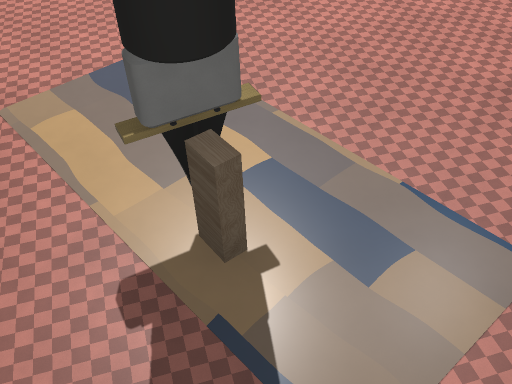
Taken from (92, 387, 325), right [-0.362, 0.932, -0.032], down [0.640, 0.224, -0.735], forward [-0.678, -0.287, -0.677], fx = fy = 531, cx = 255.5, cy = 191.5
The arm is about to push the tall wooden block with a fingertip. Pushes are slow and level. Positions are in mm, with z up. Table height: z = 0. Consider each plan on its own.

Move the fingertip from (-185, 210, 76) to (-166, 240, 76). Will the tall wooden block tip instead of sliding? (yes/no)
yes

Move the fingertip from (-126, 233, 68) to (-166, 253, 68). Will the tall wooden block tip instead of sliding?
Yes
